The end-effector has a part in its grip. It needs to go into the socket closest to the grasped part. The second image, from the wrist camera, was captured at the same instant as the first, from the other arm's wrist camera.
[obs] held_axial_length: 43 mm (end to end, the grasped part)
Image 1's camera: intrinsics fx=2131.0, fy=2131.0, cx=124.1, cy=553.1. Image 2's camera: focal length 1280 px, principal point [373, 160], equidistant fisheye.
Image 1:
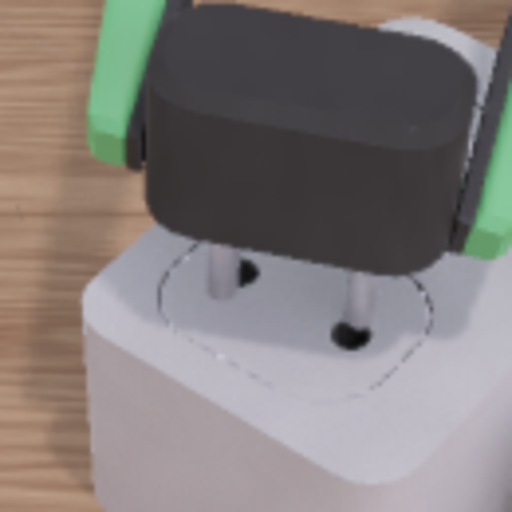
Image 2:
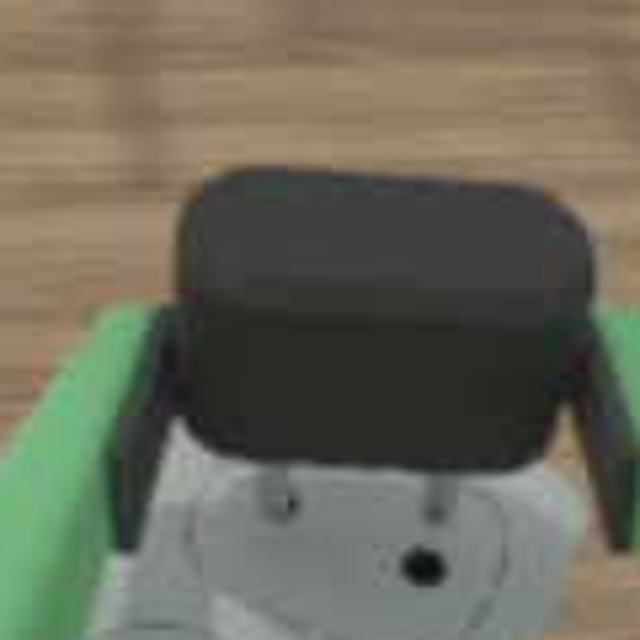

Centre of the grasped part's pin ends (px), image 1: [290, 305]
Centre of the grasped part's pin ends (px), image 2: [352, 509]
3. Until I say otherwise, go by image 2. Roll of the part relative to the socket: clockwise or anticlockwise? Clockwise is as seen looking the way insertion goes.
Anticlockwise
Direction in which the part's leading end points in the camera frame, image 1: [0.00, 0.58, 0.82]
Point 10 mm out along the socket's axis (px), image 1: [296, 251]
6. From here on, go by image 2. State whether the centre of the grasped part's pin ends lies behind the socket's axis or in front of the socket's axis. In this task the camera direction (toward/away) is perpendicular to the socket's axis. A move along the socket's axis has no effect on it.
Behind
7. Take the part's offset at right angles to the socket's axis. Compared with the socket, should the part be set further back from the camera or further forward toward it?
Further forward
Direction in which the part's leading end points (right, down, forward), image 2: [-0.09, 0.79, 0.60]
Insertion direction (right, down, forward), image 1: [0.03, 0.60, 0.80]
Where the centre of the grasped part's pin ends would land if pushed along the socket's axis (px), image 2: [351, 518]
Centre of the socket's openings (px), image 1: [294, 303]
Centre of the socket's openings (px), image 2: [349, 534]
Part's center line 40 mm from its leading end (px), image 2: [387, 250]
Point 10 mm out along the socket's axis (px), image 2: [359, 482]
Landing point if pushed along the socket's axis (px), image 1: [289, 314]
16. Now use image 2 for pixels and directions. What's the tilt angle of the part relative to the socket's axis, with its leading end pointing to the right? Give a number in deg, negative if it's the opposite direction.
2
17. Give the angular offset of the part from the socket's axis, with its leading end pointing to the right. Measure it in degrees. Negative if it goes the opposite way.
2
